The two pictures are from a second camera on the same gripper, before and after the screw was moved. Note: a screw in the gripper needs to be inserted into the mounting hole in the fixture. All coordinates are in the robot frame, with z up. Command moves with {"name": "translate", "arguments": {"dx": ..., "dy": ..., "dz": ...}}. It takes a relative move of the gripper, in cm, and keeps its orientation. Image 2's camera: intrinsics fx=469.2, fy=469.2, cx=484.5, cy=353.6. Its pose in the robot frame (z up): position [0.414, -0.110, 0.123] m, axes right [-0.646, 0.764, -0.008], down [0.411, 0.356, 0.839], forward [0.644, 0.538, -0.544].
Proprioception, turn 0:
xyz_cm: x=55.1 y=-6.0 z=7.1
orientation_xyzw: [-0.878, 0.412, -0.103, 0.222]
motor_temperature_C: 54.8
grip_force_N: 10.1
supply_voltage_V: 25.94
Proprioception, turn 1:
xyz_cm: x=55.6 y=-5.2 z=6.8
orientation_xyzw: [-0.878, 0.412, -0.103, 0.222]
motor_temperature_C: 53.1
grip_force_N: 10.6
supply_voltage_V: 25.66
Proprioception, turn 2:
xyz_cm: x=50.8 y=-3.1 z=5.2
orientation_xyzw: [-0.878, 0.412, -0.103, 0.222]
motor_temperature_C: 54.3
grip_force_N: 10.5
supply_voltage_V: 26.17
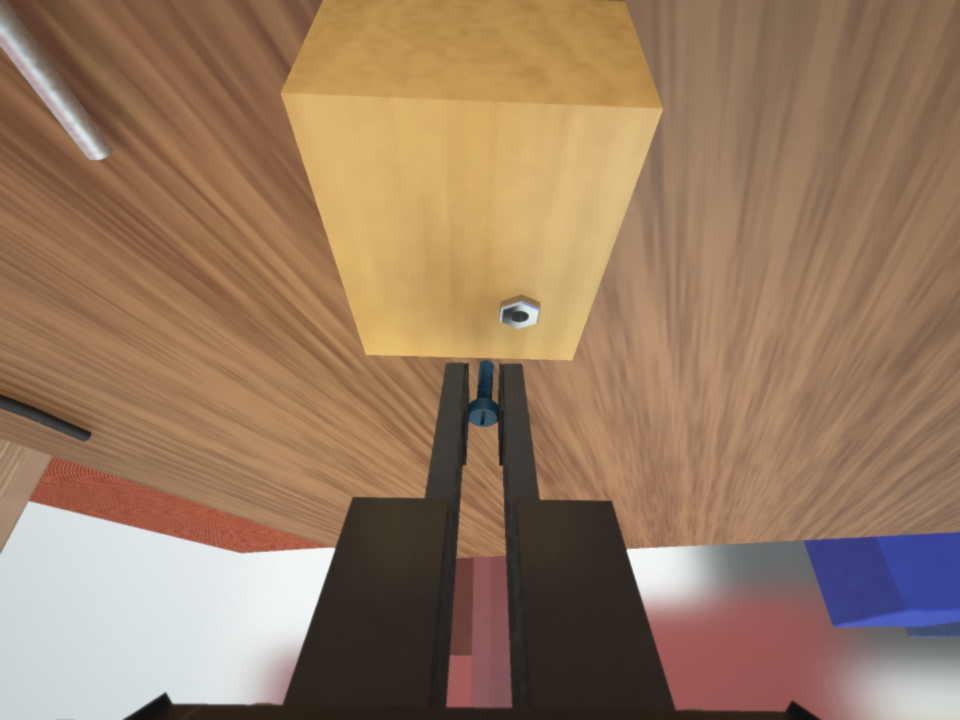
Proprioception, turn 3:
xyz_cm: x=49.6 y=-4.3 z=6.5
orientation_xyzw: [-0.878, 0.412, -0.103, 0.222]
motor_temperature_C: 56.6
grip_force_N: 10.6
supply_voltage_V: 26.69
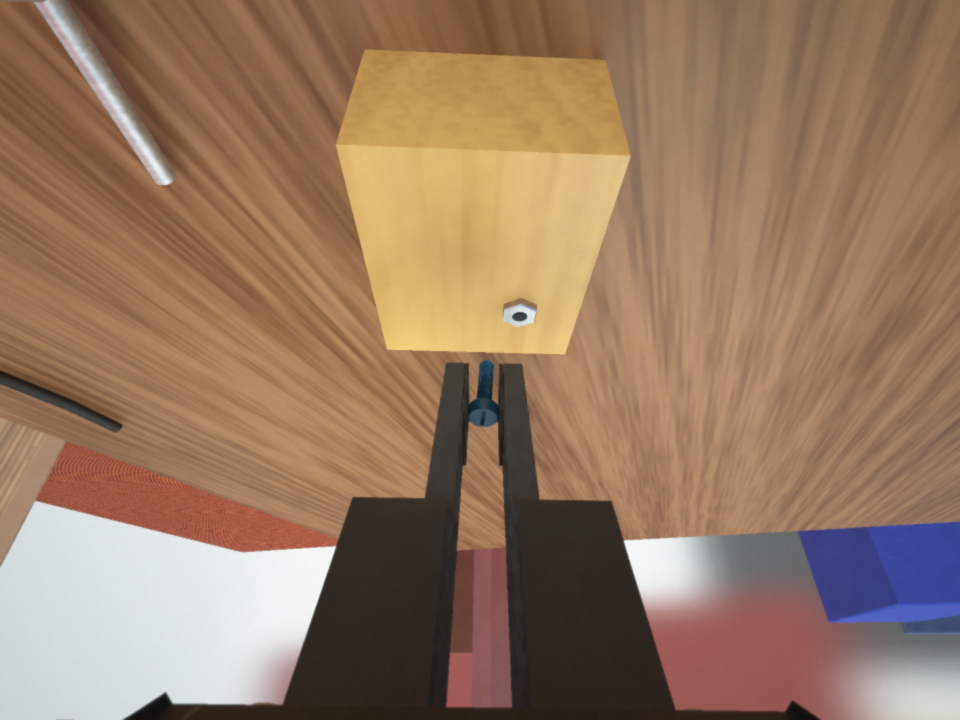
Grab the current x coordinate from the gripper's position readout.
49.6
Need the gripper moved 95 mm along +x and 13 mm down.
{"name": "translate", "arguments": {"dx": 9.5, "dy": 0.0, "dz": -1.3}}
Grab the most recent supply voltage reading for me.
26.69 V
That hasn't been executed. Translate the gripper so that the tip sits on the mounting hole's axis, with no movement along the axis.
{"name": "translate", "arguments": {"dx": -0.7, "dy": 0.6, "dz": 0.0}}
